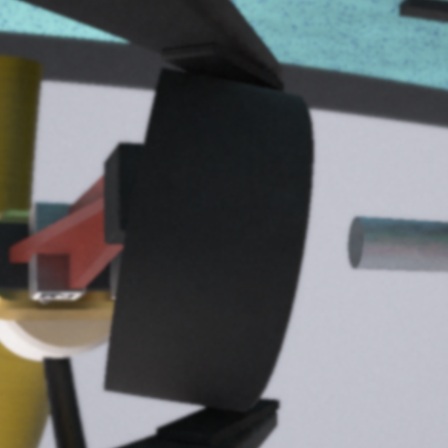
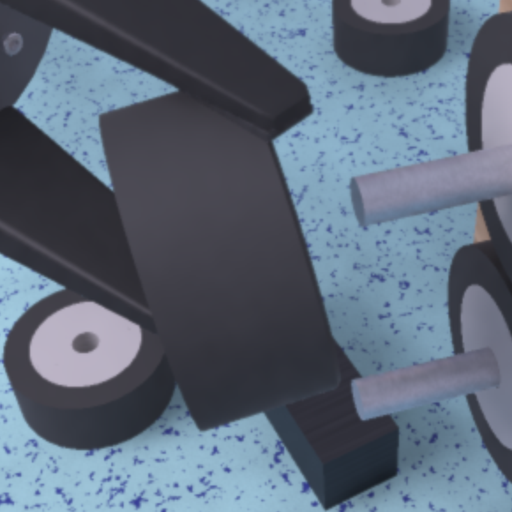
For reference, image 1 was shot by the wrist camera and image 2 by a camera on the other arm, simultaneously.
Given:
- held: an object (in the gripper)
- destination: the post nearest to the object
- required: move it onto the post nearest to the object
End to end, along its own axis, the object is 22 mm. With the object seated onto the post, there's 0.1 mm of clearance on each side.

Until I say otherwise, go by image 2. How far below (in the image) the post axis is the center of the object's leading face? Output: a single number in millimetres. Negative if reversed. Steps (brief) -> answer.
Leading end at (290, 230), post at (357, 202)
Gap along the axis ≈ 12.1 mm
Pushed straight on, it lands at (367, 214)
Its miss has a component of 14.0 px down in the image
Scale that way ≈ 6.47 px/mm
Offset = 14.0 / 6.47 = 2.2 mm
So: 2.2
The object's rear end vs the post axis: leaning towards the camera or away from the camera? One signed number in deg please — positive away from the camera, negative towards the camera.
5
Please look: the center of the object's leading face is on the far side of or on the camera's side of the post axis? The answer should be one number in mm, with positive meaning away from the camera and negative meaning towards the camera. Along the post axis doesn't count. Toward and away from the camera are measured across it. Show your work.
Image 2: leading end at (290, 230), post at (357, 202)
Image 1: leading end at (269, 253), post at (355, 242)
Let g be the gap along the axis, d the offset away from image 2's camera, and s the offset downward in image 2
s ≈ 2.2 mm
In image 2 it looks 10.7 mm out along the axis: 0.98 g + 0.22 d = 10.7
In image 1 it looks 2.3 mm across the axis (down is positive): -0.71 d - 0.7 s = 2.3
Solving: g = 12.1 mm, d = -5.4 mm
So: -5.4
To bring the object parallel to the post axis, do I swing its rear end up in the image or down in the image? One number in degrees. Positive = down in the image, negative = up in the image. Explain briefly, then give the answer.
Leading end at (290, 230)
20 mm back along its center line: (163, 270)
If it were straight, that would be at (159, 259)
The difference has a component of 12.2 px down in the image
At about 6.75 px/mm, that's 12.2 / 6.75 = 1.8 mm
Its rear end leans asin(1.8 / 20) = 5° that way, so its leading end points up in the image
So: -5
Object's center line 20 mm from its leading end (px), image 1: (141, 230)
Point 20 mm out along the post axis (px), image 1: (223, 235)
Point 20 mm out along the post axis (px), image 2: (233, 228)
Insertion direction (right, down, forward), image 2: [0.96, -0.22, 0.17]
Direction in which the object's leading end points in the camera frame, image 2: [0.95, -0.30, 0.07]
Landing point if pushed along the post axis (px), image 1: (344, 256)
